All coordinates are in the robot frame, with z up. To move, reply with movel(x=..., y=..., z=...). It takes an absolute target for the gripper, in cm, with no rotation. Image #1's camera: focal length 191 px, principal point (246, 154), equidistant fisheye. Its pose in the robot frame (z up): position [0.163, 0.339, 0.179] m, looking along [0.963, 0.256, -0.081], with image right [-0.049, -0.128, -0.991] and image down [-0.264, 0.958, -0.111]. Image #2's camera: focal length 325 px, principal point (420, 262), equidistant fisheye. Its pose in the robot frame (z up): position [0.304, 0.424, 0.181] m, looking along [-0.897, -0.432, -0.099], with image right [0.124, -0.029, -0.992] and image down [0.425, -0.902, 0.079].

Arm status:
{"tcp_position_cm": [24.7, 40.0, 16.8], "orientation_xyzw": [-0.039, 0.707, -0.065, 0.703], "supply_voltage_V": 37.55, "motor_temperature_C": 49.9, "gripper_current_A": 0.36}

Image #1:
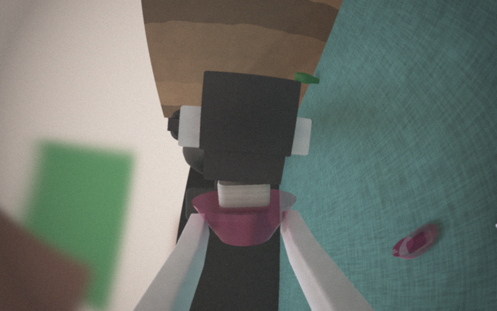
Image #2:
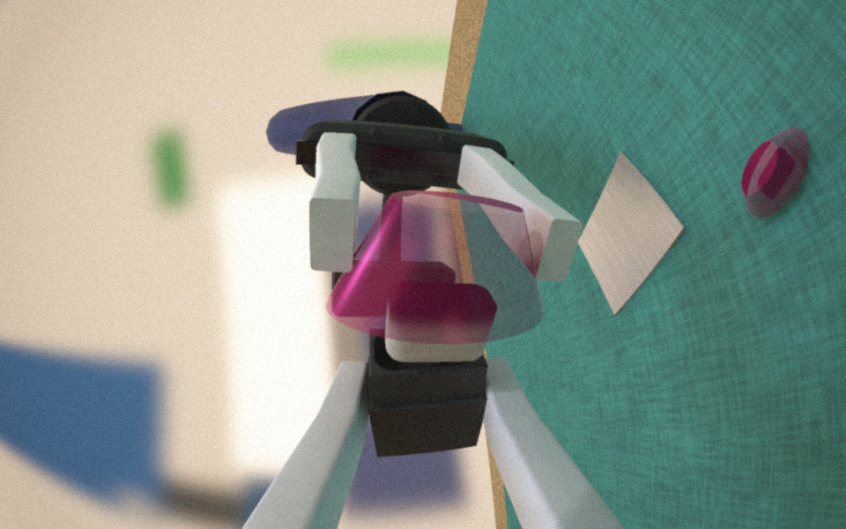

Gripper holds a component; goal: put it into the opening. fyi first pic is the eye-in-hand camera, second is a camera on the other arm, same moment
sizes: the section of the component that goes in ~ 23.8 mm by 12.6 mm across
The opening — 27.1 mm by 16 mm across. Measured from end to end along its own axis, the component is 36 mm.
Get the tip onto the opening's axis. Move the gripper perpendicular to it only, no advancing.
movel(x=24.2, y=40.0, z=16.9)
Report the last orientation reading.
[-0.039, 0.707, -0.065, 0.703]
